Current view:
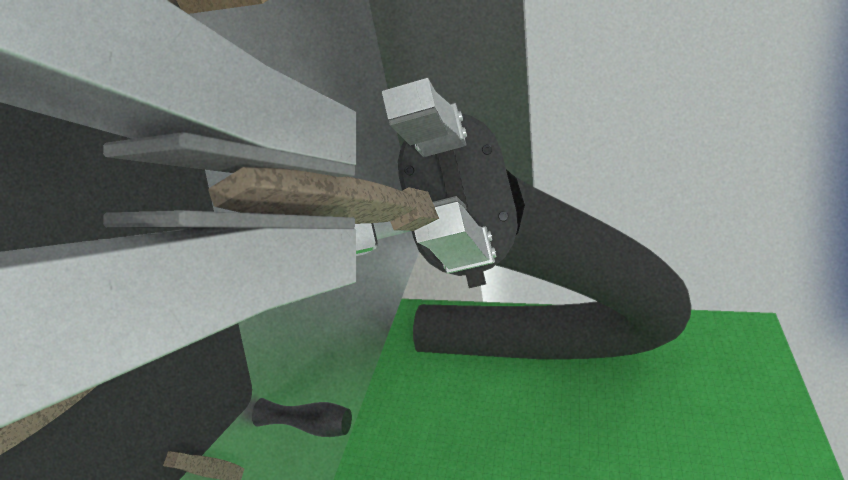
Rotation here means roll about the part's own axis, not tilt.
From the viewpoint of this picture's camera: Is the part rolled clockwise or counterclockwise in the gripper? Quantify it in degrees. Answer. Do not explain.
24 degrees counterclockwise

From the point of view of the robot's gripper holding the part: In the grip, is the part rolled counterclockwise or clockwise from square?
counterclockwise
